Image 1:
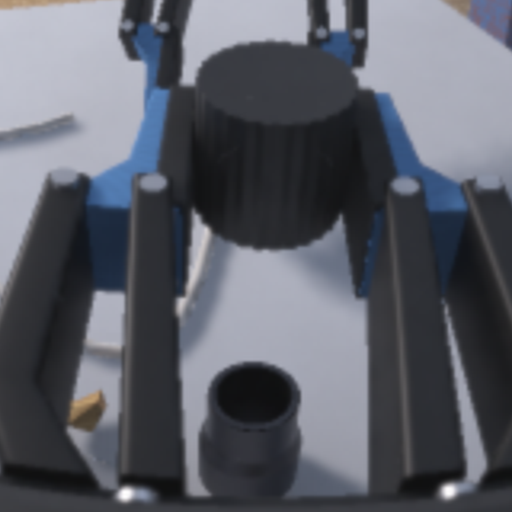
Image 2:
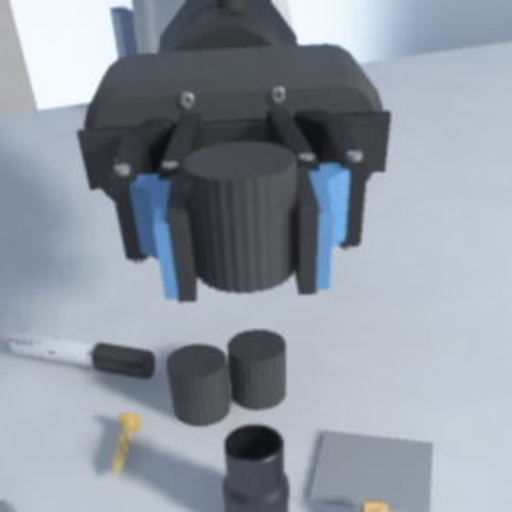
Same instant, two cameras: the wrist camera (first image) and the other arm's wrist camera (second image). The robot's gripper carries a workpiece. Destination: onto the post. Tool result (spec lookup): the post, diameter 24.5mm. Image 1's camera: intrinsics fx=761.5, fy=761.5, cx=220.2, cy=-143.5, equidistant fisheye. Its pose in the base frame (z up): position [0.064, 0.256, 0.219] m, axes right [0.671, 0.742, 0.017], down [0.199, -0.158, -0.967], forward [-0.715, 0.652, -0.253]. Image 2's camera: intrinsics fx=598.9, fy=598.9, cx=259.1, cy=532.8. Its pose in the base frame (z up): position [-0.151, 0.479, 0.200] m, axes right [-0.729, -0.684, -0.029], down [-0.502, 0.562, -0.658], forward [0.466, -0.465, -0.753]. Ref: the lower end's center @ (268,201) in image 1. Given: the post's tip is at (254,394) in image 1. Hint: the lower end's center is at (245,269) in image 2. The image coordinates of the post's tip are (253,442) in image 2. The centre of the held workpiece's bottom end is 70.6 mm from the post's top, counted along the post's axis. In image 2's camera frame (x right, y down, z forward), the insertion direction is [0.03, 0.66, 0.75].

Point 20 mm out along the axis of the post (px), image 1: (257,350)
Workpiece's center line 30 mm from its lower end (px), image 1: (277,81)
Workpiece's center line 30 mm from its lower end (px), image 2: (239,161)
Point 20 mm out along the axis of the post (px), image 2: (251,401)
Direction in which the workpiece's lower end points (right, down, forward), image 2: [0.04, 0.66, 0.75]
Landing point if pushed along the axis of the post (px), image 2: (253,443)
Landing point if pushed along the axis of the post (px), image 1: (254,392)

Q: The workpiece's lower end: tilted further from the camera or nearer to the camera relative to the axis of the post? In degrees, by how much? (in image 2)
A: 0°

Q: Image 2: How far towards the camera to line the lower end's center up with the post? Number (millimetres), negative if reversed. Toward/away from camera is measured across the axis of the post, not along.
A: -1
